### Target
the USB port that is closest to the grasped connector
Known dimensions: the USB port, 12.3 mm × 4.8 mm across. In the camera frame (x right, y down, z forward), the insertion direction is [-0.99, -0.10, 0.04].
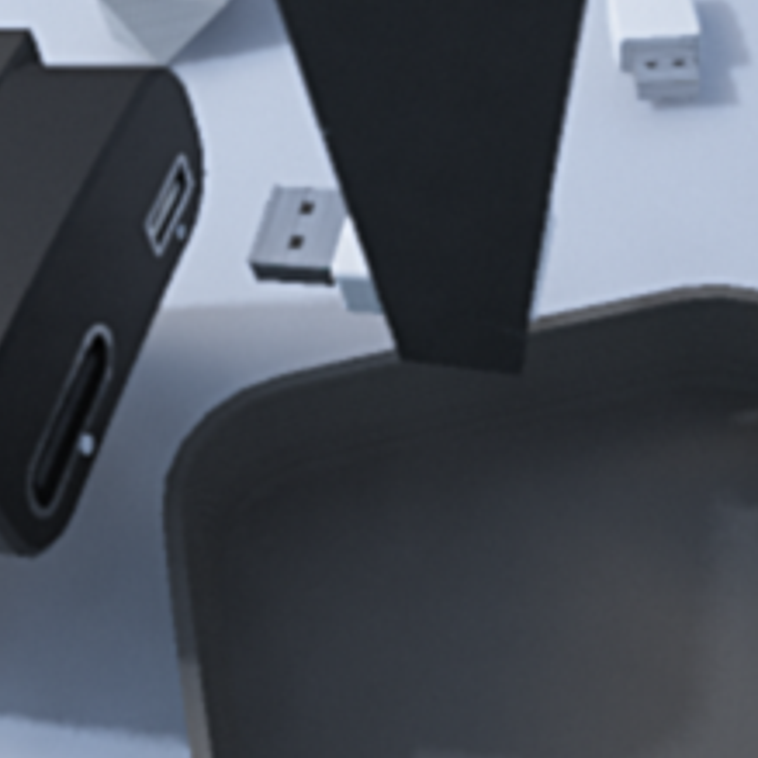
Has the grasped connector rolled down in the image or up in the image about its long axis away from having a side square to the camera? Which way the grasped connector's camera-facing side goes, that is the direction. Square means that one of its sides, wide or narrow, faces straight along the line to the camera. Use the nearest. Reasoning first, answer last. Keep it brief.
Across its leading end, its midline runs from (250, 272) to (276, 195)
Square to the camera, that would run from (260, 280) to (267, 185)
So it's rolled about 35° up in the image
So: up
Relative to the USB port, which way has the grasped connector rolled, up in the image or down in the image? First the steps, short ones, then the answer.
Across its leading end, its midline runs from (250, 272) to (276, 195)
Matched to the USB port, that would run from (248, 267) to (277, 200)
So it's rolled about 9° down in the image
So: down
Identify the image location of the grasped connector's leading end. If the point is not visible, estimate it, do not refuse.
(263, 232)
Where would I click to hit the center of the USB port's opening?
(169, 203)
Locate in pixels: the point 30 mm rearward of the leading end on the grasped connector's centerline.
(494, 249)
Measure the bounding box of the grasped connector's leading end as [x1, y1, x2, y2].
[245, 184, 280, 282]
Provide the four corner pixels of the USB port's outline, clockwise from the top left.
(181, 159), (189, 185), (158, 249), (149, 223)
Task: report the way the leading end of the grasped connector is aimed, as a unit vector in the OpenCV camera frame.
[-0.99, -0.10, 0.06]
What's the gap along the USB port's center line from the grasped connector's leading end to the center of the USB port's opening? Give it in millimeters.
15.0 mm
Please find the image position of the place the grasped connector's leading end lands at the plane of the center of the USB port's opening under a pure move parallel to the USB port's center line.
(156, 226)
